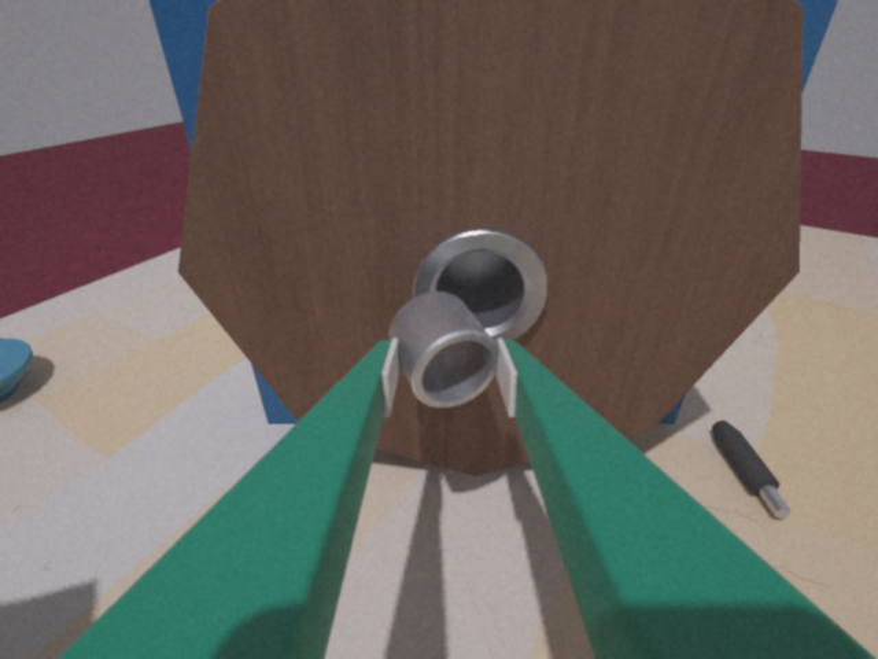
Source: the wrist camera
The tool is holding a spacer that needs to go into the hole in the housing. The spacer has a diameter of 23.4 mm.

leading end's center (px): (429, 329)
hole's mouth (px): (480, 295)
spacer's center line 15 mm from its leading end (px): (450, 361)
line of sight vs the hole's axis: 30°
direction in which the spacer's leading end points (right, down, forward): [-0.36, -0.53, 0.76]
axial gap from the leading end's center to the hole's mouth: 9.5 mm
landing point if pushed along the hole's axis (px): (430, 311)
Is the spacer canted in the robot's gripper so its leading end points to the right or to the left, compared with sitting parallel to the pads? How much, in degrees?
left, 21°
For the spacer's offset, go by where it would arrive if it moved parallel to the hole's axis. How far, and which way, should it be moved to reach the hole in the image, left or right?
14.6 mm right
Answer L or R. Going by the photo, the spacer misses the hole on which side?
L
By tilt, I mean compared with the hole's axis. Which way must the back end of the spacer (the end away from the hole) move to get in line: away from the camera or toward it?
Toward it
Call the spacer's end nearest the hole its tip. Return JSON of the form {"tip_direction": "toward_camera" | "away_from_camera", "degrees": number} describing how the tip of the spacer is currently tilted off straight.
{"tip_direction": "toward_camera", "degrees": 2}
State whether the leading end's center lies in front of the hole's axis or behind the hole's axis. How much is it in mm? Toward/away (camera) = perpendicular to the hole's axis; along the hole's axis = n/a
behind, 4.2 mm
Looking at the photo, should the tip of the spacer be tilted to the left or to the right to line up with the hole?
To the right.
